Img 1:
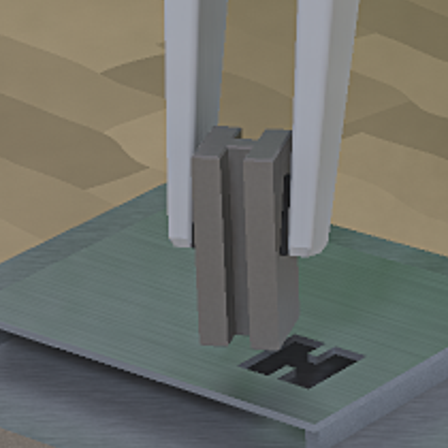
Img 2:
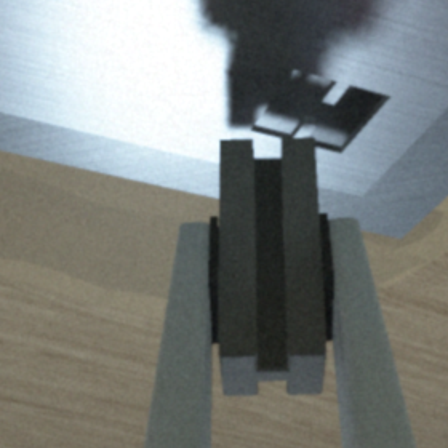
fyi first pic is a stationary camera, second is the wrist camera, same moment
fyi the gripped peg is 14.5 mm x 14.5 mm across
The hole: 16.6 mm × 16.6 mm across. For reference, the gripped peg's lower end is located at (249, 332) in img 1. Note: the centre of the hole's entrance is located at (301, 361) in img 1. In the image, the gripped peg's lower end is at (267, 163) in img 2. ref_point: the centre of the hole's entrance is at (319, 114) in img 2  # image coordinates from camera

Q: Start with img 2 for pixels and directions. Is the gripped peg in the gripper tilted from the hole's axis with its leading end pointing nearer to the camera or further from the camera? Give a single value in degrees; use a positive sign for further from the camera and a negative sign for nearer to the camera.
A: 0
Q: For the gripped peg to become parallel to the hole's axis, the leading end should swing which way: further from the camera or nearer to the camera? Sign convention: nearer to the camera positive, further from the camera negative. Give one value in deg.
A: 0
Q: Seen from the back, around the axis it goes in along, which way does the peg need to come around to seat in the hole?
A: Clockwise
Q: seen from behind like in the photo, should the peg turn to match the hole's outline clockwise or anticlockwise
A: clockwise
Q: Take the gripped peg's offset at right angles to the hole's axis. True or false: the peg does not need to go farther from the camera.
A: True
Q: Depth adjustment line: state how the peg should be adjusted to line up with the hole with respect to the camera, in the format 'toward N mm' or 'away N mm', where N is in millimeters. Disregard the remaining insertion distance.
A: toward 3 mm
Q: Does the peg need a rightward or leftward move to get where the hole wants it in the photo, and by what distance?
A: Rightward, 8 mm
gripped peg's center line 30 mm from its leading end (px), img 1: (243, 175)
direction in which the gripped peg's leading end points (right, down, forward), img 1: [0.06, 0.89, 0.46]
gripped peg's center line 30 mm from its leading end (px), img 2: (271, 336)
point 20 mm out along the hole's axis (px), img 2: (325, 222)
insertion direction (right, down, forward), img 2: [-0.01, -0.86, 0.51]
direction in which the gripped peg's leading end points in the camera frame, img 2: [-0.01, -0.86, 0.51]
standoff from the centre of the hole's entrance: 7 mm
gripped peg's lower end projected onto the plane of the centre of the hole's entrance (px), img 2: (266, 129)
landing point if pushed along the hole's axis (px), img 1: (251, 366)
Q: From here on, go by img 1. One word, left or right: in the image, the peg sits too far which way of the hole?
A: left
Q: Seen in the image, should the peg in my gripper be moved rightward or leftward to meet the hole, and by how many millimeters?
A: Rightward, 9 mm
